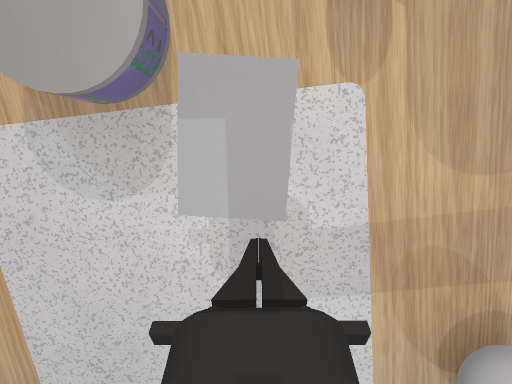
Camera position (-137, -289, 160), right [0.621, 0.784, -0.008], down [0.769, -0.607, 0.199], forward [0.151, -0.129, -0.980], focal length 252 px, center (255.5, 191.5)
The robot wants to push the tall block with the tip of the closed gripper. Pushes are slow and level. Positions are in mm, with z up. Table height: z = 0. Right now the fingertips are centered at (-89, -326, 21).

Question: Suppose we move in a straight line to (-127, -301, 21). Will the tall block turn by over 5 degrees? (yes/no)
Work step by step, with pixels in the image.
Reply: The push goes from (258, 245) to (251, 169).
In the image, it goes mostly up.
The center of mass is at (245, 141).
The push's line passes through the center of mass.
Pushing up, through the center of mass, slides it with almost no turn.
Answer: no

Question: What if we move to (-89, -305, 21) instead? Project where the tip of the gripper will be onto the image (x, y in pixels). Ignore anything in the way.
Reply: (287, 223)

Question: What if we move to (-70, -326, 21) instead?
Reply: (277, 268)
